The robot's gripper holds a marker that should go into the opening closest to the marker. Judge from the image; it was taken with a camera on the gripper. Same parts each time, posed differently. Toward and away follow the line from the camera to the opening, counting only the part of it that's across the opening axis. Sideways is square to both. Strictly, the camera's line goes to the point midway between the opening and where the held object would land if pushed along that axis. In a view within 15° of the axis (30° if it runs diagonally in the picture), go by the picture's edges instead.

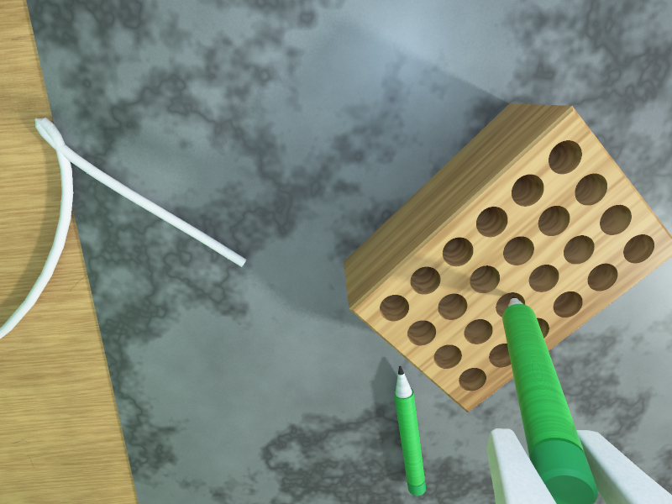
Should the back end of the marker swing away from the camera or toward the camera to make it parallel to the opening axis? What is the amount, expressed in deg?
12° away
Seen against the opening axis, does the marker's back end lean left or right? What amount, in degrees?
12° left
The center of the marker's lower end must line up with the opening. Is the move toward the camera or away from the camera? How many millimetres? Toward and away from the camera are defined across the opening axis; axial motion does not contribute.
3.0 mm away
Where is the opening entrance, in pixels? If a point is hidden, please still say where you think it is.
(510, 305)

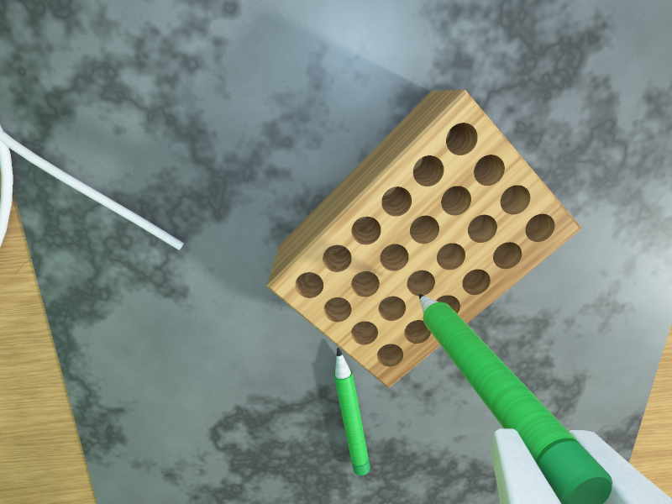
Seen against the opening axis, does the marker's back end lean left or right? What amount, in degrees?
8° right
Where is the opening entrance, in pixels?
(421, 283)

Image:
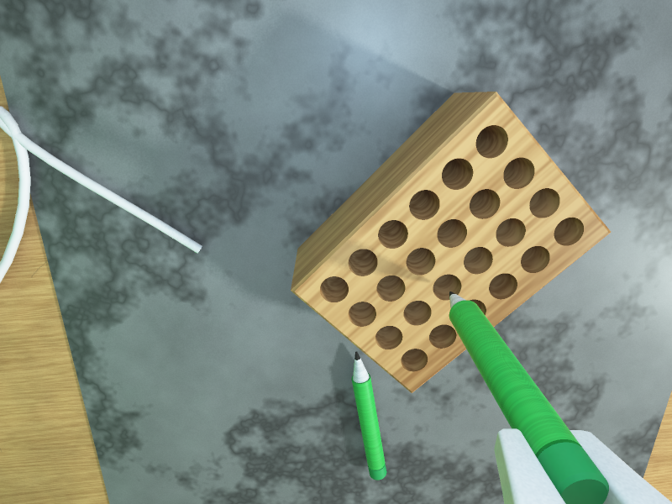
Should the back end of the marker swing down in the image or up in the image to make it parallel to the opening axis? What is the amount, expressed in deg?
0°
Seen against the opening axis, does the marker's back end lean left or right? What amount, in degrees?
0°
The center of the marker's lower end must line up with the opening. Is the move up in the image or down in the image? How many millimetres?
0.0 mm
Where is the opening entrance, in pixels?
(447, 287)

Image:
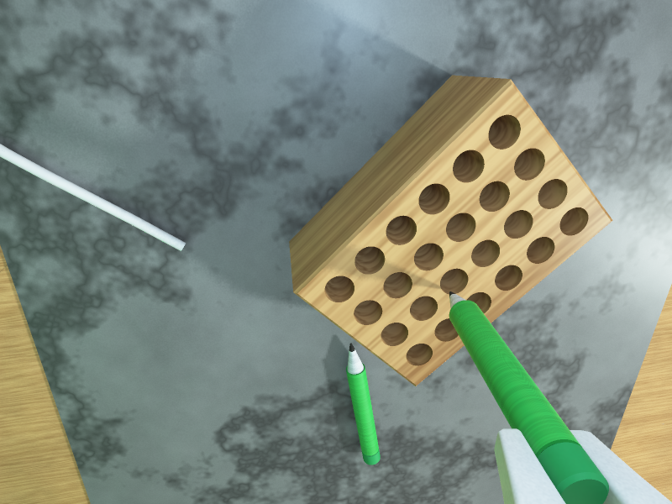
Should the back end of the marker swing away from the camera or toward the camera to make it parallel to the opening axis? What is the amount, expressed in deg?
7° away
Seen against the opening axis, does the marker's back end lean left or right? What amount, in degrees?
2° left
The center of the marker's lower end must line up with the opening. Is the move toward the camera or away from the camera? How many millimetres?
2.0 mm toward
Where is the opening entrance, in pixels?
(454, 281)

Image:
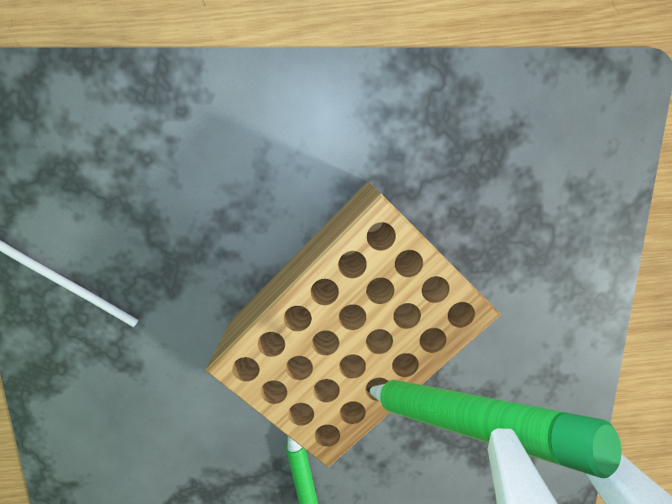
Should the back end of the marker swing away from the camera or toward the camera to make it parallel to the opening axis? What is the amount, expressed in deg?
20° away
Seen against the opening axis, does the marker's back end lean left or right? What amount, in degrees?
29° right
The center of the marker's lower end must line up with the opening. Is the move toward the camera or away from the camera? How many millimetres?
1.0 mm away
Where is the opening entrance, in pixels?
(352, 366)

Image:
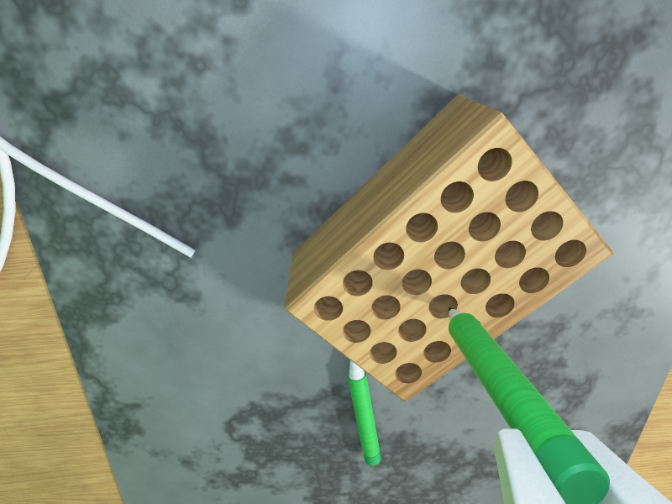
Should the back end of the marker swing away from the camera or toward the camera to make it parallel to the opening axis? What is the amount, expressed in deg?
10° away
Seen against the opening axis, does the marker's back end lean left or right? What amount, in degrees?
5° right
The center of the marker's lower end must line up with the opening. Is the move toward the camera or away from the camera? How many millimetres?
2.3 mm toward
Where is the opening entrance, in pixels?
(443, 306)

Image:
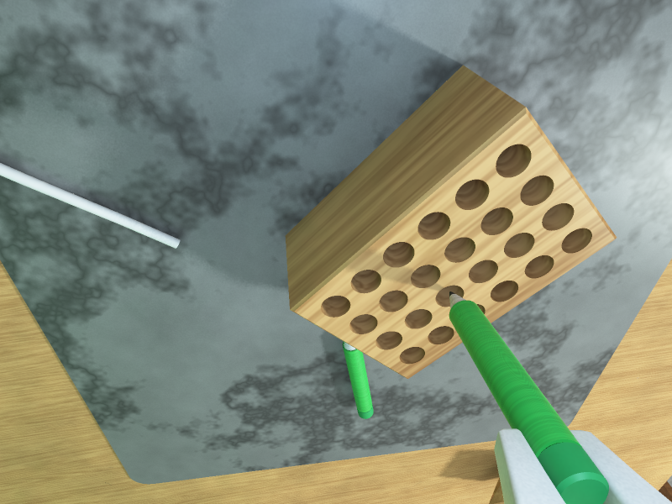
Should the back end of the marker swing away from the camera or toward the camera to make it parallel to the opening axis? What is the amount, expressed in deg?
18° away
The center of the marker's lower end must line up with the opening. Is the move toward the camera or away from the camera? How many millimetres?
2.4 mm away
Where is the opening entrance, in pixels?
(449, 296)
